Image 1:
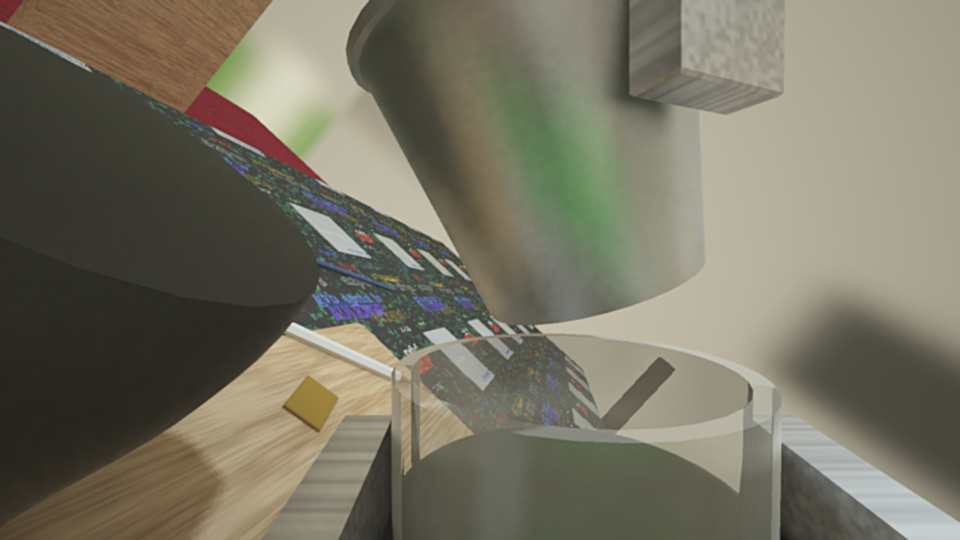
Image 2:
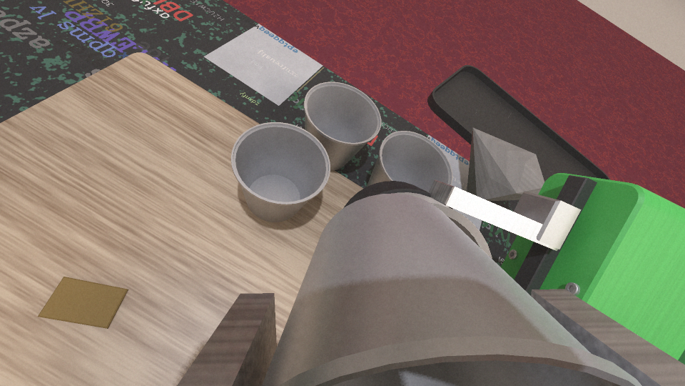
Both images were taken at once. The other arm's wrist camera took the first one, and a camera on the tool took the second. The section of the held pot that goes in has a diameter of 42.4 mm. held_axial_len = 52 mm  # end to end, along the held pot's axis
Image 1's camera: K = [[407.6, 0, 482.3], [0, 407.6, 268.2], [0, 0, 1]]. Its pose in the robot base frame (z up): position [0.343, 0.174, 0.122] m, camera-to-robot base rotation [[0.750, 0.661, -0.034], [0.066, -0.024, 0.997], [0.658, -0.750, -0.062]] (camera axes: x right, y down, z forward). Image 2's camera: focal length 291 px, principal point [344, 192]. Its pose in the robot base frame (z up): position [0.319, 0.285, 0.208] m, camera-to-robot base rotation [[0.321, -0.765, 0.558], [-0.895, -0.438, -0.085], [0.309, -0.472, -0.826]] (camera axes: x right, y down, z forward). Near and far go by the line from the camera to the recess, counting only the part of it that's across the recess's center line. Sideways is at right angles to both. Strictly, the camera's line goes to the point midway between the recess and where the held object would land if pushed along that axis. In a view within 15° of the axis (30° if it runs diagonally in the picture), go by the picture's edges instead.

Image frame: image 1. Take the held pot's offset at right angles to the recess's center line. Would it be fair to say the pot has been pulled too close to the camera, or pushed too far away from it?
pushed
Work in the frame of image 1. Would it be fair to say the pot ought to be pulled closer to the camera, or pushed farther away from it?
pulled
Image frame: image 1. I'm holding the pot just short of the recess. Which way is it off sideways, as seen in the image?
Right.
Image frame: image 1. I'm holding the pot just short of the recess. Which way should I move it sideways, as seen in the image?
Left.
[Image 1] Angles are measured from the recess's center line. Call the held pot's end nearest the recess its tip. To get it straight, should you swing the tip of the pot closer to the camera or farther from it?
closer
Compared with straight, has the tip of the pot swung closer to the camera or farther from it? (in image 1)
farther
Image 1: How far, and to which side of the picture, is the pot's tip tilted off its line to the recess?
16° to the right
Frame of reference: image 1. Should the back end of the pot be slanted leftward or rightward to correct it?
It should be slanted rightward.
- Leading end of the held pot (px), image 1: [589, 281]
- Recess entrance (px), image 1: [568, 364]
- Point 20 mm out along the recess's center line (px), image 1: [568, 240]
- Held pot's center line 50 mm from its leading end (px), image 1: [515, 29]
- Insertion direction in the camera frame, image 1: [0.00, 1.00, 0.02]
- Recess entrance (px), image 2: [416, 278]
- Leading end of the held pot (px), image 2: [386, 254]
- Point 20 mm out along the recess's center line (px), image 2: [434, 309]
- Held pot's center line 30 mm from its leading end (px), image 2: [406, 346]
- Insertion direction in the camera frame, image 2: [-0.02, -0.15, 0.99]
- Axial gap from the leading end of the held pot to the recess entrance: 12.4 mm
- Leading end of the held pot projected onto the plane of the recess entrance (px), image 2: [380, 241]
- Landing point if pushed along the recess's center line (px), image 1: [589, 342]
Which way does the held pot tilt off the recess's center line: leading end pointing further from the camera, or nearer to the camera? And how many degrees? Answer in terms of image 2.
Nearer, 17°
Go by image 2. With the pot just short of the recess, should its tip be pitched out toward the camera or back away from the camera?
Back away from the camera
